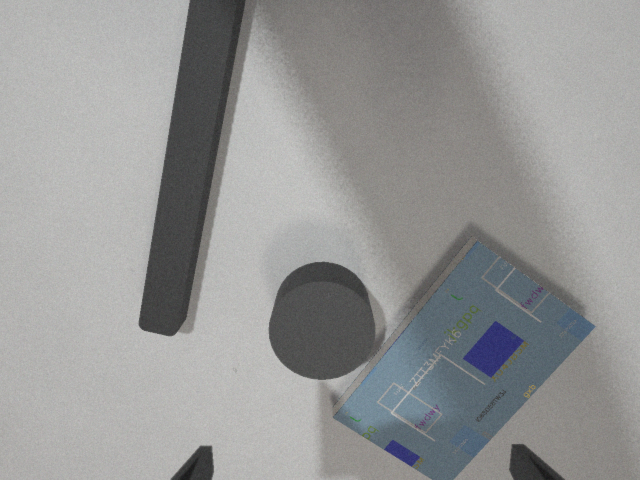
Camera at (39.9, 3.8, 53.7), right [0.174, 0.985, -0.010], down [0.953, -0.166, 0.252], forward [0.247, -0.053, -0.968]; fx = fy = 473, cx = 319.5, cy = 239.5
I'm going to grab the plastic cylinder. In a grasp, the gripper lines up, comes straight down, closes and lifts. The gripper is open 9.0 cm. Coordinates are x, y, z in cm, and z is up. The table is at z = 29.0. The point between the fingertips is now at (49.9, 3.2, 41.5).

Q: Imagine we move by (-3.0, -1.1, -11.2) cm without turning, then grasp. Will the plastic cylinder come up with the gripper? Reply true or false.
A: false

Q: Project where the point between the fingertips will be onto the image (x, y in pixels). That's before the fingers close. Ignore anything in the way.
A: (315, 260)

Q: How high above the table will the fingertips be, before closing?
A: 1.3 cm

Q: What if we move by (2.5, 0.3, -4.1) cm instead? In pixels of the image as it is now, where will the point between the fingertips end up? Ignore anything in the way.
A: (370, 438)

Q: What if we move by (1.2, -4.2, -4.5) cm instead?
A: (254, 420)
